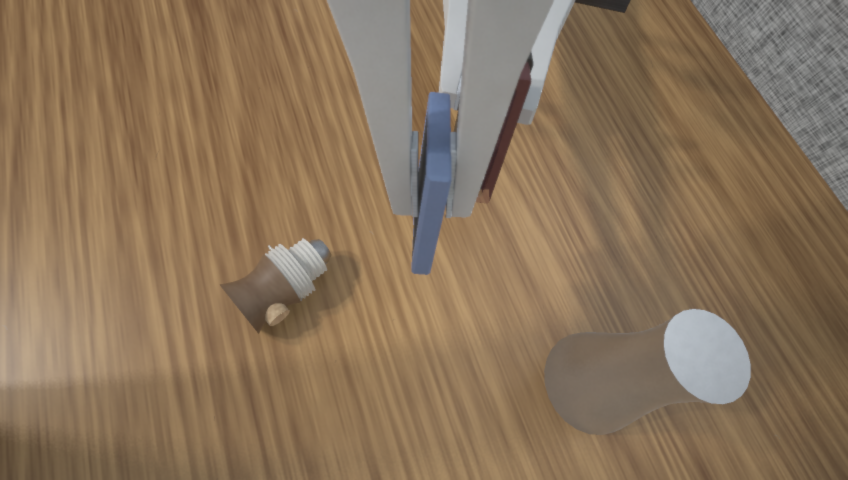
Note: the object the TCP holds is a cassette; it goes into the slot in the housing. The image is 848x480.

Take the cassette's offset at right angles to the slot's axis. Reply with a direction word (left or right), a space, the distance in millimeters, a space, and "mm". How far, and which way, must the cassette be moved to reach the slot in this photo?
right 20.4 mm
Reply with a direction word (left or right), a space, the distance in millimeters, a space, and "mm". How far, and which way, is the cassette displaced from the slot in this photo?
left 20.4 mm
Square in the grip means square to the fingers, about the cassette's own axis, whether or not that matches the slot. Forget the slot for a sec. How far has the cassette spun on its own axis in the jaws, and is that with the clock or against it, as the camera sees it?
6 degrees with the clock
